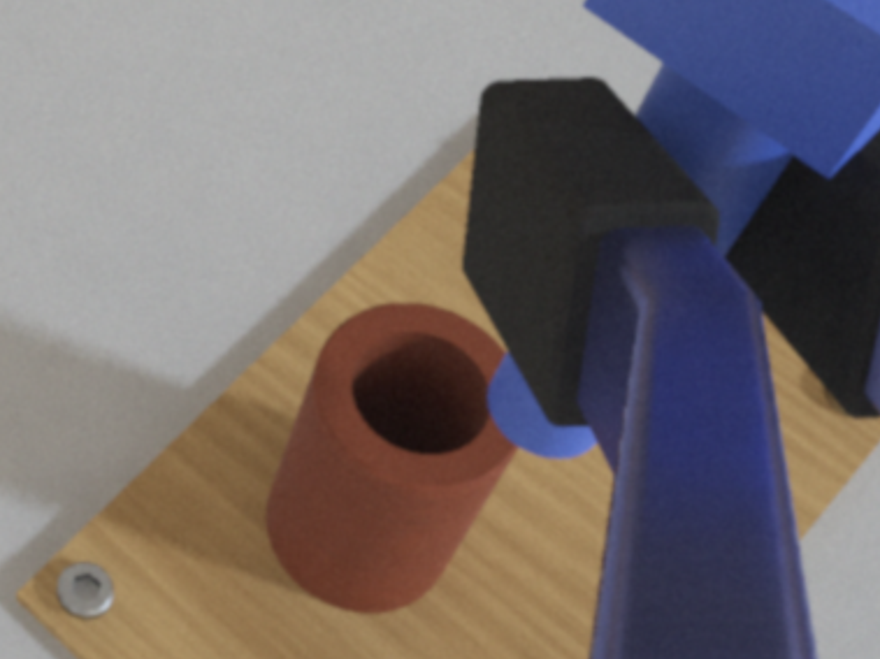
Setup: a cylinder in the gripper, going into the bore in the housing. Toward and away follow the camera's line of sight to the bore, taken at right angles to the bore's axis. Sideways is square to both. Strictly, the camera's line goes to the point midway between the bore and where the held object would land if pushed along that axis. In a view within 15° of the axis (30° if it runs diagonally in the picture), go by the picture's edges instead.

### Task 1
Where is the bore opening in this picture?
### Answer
(420, 392)
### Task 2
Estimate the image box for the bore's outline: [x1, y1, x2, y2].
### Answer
[351, 332, 490, 454]
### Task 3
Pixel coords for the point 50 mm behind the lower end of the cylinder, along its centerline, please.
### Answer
(741, 84)
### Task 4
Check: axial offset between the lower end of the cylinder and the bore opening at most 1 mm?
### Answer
no
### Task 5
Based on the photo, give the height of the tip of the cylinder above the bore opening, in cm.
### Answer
1.17 cm
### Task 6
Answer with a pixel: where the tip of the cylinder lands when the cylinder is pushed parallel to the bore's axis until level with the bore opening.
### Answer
(511, 464)
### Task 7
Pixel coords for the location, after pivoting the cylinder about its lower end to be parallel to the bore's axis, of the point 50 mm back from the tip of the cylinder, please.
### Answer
(737, 93)
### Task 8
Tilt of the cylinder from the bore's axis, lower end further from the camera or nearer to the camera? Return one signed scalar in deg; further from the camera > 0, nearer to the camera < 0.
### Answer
-1
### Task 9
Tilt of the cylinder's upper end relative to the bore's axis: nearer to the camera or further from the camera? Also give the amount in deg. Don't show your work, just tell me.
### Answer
further, 1°
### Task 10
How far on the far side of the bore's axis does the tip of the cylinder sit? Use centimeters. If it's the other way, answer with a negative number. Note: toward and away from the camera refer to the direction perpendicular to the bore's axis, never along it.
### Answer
-0.24
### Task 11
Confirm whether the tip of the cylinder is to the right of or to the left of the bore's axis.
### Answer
right
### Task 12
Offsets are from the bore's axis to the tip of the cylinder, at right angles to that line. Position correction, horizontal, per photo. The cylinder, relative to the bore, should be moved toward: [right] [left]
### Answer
Left
